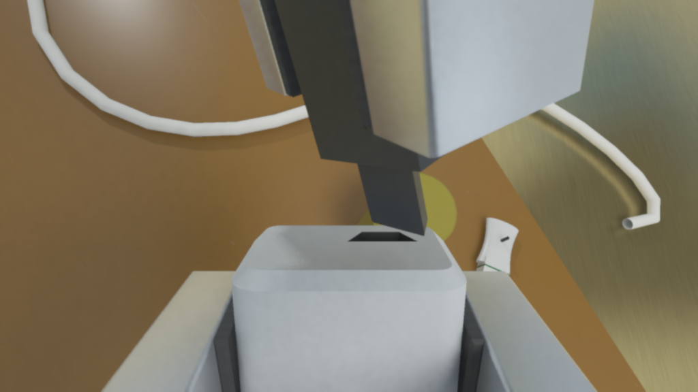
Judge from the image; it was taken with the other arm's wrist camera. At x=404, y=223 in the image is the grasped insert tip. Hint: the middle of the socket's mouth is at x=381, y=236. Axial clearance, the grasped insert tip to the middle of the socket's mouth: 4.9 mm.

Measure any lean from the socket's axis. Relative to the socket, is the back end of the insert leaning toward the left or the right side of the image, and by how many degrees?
Toward the left side, 13 degrees
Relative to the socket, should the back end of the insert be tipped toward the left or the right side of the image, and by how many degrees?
Toward the right side, 13 degrees
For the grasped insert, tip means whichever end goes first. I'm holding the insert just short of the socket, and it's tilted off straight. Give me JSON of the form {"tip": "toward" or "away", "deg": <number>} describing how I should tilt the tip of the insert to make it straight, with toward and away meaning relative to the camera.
{"tip": "toward", "deg": 12}
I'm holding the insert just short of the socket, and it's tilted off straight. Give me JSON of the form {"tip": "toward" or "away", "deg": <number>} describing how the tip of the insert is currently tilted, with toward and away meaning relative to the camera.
{"tip": "away", "deg": 12}
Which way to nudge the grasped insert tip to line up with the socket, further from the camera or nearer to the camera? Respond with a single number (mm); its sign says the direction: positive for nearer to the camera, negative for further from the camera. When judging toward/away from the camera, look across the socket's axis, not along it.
-7.4
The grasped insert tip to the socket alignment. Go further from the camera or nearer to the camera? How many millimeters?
Further, 7.4 mm
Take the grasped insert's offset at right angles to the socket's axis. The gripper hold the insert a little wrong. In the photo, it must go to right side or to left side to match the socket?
Left side
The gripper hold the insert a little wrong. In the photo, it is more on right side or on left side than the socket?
Right side
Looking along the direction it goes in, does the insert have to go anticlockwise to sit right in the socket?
Yes
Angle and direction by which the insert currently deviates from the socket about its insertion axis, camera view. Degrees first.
46° clockwise
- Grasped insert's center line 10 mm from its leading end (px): x=390, y=157
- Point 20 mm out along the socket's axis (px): x=384, y=109
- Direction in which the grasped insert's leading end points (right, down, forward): [0.24, 0.88, 0.42]
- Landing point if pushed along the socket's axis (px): x=403, y=255
